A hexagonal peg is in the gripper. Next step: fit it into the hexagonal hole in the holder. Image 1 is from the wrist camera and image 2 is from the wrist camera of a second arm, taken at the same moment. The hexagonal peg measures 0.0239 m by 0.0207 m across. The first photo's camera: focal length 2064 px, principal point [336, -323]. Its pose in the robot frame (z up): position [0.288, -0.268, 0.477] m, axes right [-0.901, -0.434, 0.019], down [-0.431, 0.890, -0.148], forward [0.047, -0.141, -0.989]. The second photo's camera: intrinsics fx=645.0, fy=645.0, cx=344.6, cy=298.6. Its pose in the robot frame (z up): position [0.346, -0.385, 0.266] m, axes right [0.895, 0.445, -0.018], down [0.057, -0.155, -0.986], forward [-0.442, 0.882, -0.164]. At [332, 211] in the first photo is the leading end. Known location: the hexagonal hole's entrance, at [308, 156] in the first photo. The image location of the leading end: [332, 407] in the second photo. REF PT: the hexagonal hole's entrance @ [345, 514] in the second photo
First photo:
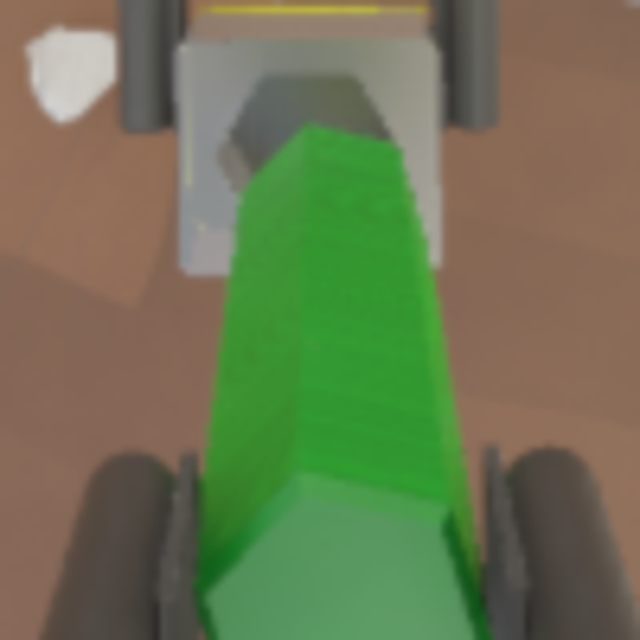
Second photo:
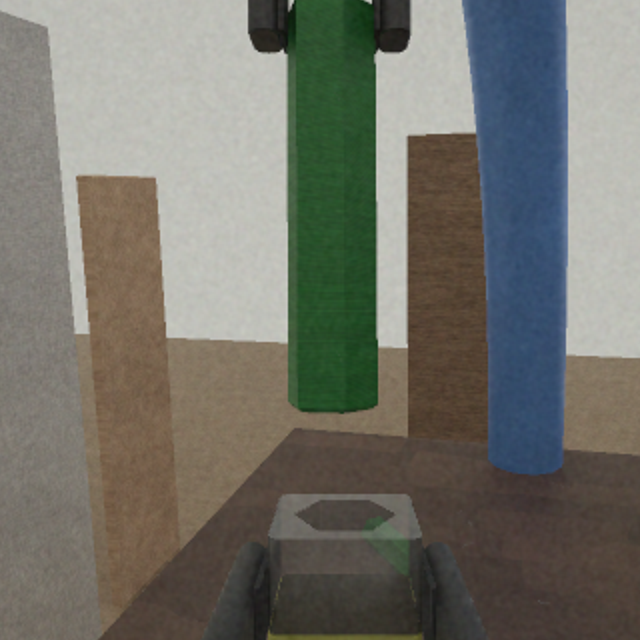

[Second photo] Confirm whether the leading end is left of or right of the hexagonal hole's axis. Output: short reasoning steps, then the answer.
Leading end at [332, 407], hexagonal hole at [345, 514]
Gap along the axis ≈ 27.4 mm
Pushed straight in, it lands at [332, 513]
Its miss has a component of 12.8 px left
Scale that way ≈ 3.88 px/mm
Offset = 12.8 / 3.88 = 3.3 mm
So: left

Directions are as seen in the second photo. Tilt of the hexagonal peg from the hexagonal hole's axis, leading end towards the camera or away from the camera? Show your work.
If it were straight, the hexagonal peg would be seen about 80° from end-on
It's seen about 82° from end-on
Its tail end leans 82 - 80 = 2° away from the camera, so its leading end points towards the camera
So: towards

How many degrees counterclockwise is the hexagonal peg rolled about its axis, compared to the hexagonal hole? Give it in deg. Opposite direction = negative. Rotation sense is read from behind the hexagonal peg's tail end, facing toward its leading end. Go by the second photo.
-14

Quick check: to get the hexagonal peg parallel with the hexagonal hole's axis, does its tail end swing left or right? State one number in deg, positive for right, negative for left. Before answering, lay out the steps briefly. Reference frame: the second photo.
Leading end at [332, 407]
50 mm back along its center line: [331, 213]
If it were straight, that would be at [332, 212]
The difference has a component of 1.1 px left
At about 3.88 px/mm, that's 1.1 / 3.88 = 0.3 mm
Its tail end leans asin(0.3 / 50) = 0° that way
So: 0
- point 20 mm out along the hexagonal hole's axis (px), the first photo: [307, 193]
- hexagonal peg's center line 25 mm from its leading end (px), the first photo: [334, 277]
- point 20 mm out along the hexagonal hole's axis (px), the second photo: [345, 436]
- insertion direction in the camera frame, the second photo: [0.00, 1.00, 0.01]
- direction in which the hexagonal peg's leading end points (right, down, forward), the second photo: [0.01, 1.00, -0.02]
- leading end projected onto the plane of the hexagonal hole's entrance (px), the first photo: [332, 159]
